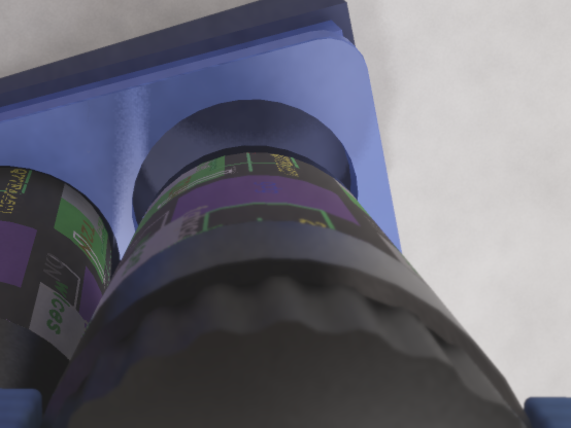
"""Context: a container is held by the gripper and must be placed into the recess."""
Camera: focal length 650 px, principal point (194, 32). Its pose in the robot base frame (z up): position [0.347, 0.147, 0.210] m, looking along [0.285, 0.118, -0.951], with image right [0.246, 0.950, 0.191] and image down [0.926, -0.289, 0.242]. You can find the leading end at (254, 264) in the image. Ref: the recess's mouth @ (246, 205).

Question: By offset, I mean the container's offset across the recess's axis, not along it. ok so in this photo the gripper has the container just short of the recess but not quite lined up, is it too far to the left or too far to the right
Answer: too far to the left

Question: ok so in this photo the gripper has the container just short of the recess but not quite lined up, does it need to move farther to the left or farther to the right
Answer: farther to the right

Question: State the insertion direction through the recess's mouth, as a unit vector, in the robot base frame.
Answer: [0.00, 0.13, -0.99]

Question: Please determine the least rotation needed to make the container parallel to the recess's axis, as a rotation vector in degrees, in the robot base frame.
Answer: [-2, 18, 2]

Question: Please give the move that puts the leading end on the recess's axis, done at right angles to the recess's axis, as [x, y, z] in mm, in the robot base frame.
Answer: [-0.1, 2.0, 0.3]

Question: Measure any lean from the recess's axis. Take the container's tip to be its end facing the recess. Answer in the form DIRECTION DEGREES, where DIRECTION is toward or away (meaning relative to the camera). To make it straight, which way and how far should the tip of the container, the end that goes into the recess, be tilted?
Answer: toward 19

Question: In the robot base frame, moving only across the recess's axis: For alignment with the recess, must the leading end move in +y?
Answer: yes
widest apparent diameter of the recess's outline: 227 px
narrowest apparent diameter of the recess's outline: 199 px
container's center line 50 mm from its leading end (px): (264, 358)
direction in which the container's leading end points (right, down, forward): [0.05, 0.02, 1.00]
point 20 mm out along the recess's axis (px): (256, 245)

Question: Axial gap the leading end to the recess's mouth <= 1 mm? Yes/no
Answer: no
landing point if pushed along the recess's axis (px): (239, 207)
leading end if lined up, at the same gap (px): (261, 262)
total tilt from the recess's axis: 19°
